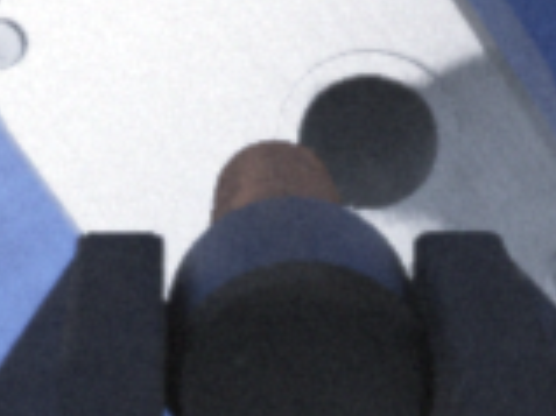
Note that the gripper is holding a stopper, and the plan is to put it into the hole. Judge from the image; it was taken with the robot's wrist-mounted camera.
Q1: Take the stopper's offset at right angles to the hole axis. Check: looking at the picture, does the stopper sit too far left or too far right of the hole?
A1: Too far left
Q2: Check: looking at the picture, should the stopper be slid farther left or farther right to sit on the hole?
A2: Farther right
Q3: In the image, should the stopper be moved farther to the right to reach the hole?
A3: Yes
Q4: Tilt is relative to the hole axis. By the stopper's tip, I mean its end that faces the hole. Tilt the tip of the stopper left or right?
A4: Right
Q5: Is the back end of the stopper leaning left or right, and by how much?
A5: Right, 6.2°
